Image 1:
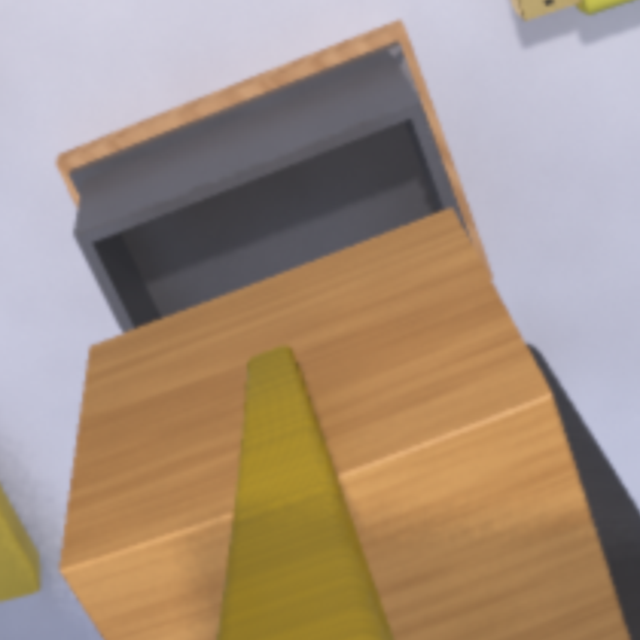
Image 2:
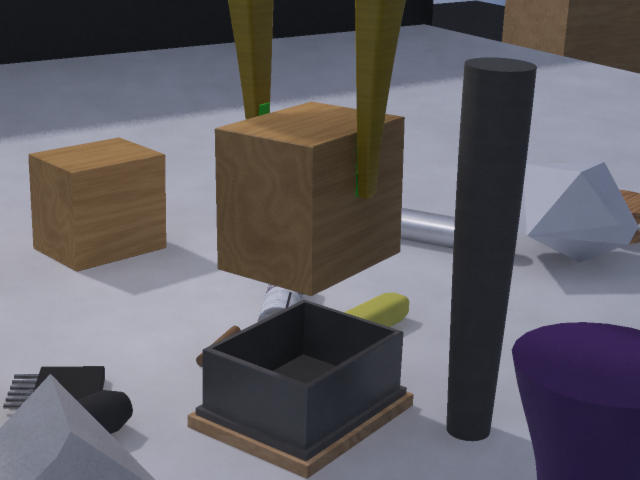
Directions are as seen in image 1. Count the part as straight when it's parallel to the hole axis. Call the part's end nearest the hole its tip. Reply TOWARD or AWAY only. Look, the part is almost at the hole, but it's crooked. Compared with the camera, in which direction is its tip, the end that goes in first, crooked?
AWAY
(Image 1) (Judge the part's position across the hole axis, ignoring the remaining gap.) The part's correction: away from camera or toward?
Toward the camera.
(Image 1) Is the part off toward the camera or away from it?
away
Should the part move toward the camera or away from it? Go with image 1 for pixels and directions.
toward
